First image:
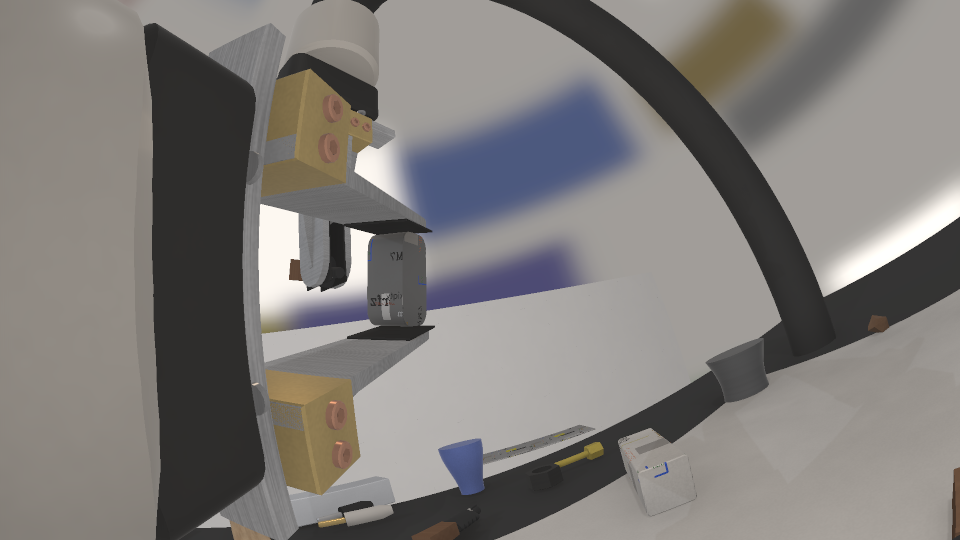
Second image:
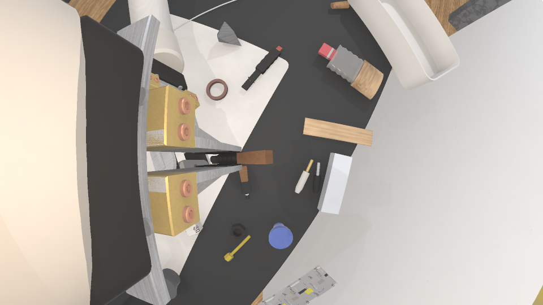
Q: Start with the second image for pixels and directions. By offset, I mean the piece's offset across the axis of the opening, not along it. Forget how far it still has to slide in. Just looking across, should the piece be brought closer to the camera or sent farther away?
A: farther away

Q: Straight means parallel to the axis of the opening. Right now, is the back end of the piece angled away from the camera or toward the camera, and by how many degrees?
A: Toward the camera, 9.9 degrees

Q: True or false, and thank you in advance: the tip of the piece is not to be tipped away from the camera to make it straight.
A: True

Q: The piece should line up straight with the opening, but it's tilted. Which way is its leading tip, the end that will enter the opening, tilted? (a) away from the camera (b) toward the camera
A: a

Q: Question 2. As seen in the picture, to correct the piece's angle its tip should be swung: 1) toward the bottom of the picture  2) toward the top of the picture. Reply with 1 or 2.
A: 1

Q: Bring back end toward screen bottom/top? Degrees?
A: Toward screen top, 16.2°

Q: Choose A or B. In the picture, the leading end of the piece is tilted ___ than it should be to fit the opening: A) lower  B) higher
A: B
